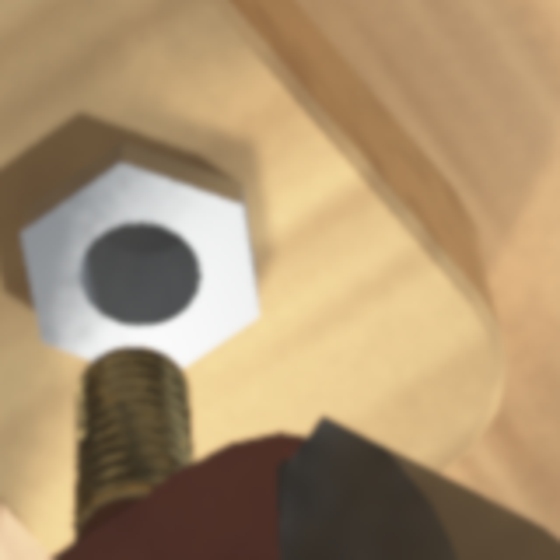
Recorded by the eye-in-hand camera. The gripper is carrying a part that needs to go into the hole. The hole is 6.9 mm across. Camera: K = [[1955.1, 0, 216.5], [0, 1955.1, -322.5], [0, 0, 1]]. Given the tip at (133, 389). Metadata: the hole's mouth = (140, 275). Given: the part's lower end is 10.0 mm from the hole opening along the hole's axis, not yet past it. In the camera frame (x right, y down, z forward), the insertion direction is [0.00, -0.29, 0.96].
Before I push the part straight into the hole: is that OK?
Not yet. Swing the part's rear end 3° left, pivoting on its tip. Then slide it straight in.
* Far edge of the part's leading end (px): (129, 436)
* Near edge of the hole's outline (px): (144, 221)
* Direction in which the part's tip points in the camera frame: [-0.06, -0.32, 0.94]
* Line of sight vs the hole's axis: 34°
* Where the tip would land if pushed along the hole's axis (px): (140, 274)
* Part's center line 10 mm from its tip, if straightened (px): (124, 527)
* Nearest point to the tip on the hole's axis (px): (133, 389)
